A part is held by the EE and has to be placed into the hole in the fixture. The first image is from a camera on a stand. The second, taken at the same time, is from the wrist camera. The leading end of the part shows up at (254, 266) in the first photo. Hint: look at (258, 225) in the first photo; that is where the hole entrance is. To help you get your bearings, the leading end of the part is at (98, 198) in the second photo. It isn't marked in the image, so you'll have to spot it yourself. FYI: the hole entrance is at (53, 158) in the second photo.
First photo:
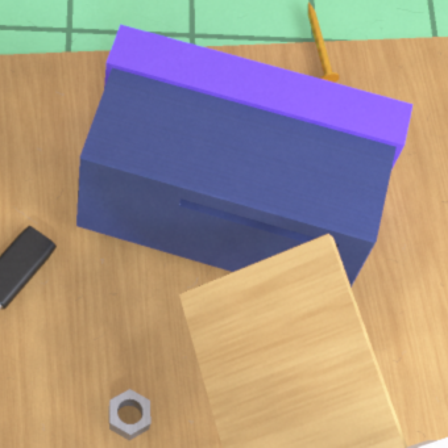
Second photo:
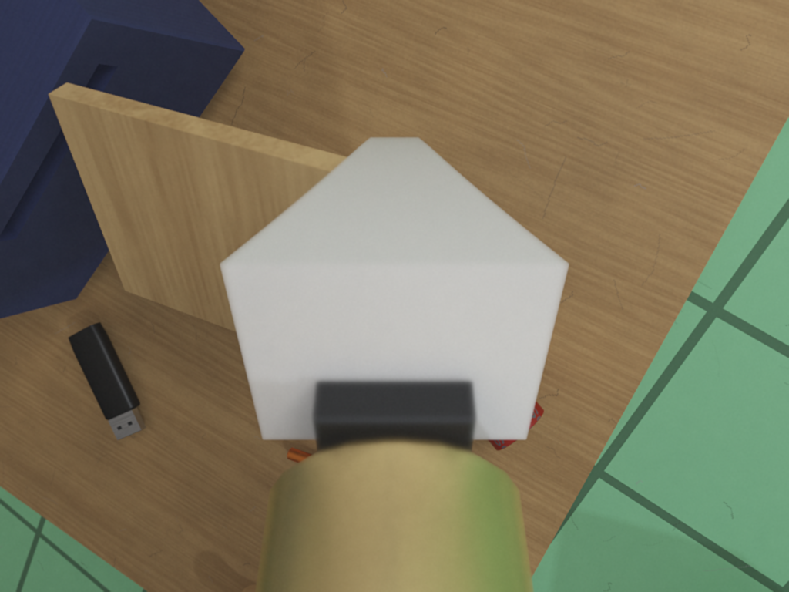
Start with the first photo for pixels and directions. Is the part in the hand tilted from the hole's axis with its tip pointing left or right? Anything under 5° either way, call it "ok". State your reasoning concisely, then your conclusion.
Tip at (254, 266)
50 mm back along its center line: (294, 391)
If it were straight, that would be at (222, 387)
The difference has a component of 70.9 px right
At about 2.83 px/mm, that's 70.9 / 2.83 = 25.1 mm
Its tail end leans asin(25.1 / 50) = 30° that way, so its tip points left
Answer: Left
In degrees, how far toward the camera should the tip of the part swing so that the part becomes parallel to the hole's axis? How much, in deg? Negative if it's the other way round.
-2
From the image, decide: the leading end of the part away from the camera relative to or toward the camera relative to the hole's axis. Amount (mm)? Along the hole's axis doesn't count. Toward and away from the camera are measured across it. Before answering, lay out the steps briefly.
The first photo: tip at (254, 266), hole at (258, 225)
The second photo: tip at (98, 198), hole at (53, 158)
Let g be the gap along the axis, d the offset away from the first photo's camera, and s the offset to the right in the first photo
s ≈ 2.8 mm
In the first photo it looks 15.4 mm out along the axis: 0.89 g + 0.46 d = 15.4
In the second photo it looks 1.9 mm across the axis (right is positive): 0.64 d + 0.77 s = 1.9
Solving: g = 17.5 mm, d = -0.4 mm
Answer: Toward, 0.4 mm
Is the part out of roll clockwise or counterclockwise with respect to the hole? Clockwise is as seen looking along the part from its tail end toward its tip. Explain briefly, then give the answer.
Across its tip, its midline runs from (181, 295) to (330, 235)
Matched to the hole, that would run from (175, 282) to (332, 250)
So it's rolled about 30° counterclockwise
Answer: Counterclockwise
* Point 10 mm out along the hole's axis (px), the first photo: (252, 247)
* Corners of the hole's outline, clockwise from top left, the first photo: (180, 198), (339, 244), (335, 251), (179, 206)
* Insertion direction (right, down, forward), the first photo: [0.29, -0.82, 0.49]
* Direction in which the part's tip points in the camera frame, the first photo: [-0.23, -0.85, 0.47]
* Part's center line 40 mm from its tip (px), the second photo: (226, 239)
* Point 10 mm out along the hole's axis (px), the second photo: (77, 185)
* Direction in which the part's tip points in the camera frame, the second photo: [-0.91, -0.30, 0.30]
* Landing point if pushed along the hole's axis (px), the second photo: (57, 151)
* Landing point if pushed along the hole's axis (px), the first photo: (265, 226)
